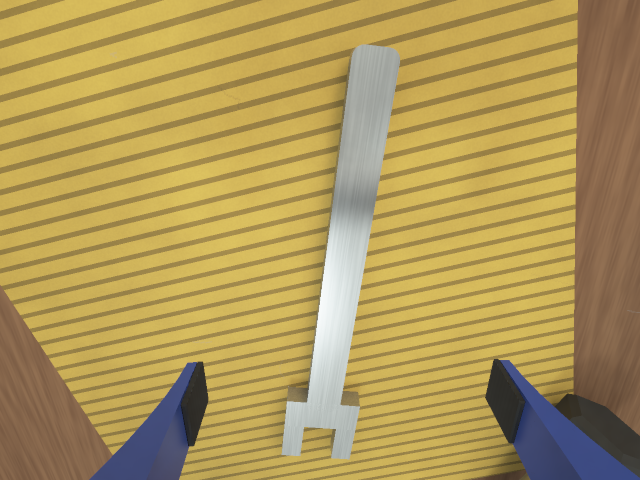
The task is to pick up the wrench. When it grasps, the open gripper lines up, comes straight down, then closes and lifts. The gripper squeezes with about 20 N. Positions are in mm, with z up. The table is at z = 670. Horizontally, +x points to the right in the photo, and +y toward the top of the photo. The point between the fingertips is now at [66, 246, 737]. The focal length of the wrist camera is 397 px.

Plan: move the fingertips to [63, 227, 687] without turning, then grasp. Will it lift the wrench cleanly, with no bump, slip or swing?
No

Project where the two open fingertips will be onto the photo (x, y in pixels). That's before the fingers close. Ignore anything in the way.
[231, 330] and [428, 329]

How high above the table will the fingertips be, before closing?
17 mm

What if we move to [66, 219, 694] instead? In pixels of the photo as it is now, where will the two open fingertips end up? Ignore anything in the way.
[238, 357] and [438, 355]
